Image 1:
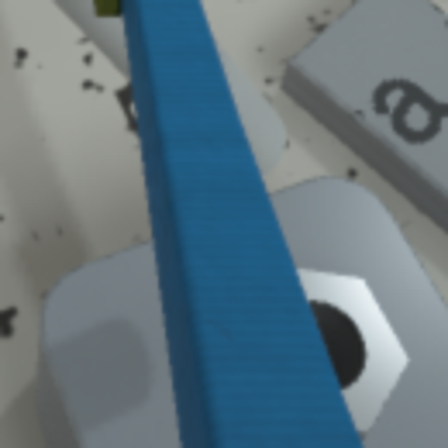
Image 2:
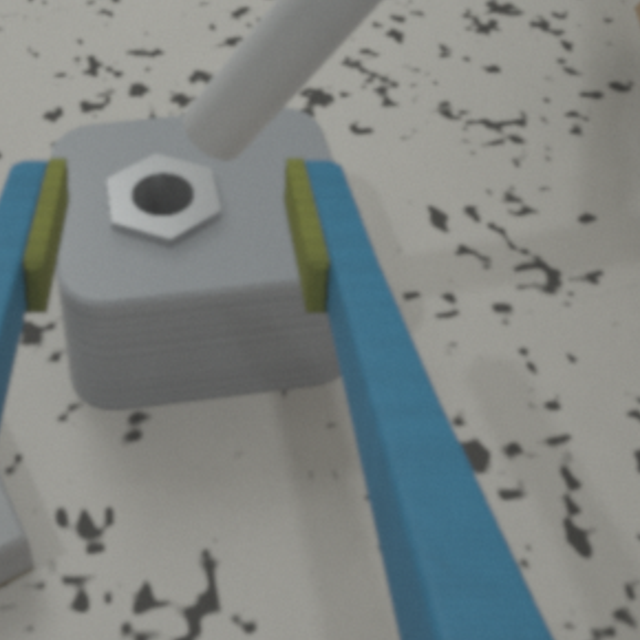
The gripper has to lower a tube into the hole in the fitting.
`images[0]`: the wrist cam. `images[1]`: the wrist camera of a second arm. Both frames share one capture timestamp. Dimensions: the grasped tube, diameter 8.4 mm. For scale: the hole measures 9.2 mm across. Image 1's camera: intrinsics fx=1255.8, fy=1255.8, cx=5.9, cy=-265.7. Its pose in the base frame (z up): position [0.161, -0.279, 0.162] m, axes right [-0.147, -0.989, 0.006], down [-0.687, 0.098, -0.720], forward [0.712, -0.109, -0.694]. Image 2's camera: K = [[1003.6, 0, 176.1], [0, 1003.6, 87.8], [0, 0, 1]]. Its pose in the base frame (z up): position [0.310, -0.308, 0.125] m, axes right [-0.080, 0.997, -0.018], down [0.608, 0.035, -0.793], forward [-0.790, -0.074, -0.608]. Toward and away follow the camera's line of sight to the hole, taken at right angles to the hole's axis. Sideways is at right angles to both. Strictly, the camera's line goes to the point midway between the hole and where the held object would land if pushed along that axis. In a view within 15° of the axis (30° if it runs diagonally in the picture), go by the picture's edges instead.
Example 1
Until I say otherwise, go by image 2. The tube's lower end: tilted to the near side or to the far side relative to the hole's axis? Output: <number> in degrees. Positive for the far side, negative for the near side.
9
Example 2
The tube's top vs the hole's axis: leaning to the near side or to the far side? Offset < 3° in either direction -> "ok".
near side
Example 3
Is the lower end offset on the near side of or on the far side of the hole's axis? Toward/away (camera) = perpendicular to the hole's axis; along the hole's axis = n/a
near side
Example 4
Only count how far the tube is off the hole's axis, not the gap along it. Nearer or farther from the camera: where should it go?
farther
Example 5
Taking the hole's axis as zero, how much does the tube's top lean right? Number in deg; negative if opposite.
30
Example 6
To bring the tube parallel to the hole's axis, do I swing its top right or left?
left
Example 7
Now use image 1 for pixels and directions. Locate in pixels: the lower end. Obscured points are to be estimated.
[245, 142]
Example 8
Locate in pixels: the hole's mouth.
[321, 345]
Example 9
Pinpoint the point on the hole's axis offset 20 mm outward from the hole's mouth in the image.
[360, 262]
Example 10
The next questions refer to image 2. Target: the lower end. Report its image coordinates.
[213, 131]
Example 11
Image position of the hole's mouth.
[162, 194]
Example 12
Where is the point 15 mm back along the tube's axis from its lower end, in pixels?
[282, 52]
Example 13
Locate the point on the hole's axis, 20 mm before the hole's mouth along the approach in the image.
[158, 82]
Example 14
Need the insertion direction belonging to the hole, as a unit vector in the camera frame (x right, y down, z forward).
[0.02, 0.79, 0.61]
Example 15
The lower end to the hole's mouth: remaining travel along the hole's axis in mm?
22.3 mm
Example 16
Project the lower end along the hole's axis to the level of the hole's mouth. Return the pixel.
[213, 259]
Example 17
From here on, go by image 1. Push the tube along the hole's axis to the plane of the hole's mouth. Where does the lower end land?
[217, 241]
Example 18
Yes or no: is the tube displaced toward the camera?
No
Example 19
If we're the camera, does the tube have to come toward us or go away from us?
toward us
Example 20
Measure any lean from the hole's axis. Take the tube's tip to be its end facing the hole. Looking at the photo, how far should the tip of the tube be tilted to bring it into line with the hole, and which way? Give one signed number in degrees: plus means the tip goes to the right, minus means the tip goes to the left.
-28°
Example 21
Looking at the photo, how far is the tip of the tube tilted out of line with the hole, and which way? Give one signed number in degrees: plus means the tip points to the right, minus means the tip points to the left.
28°
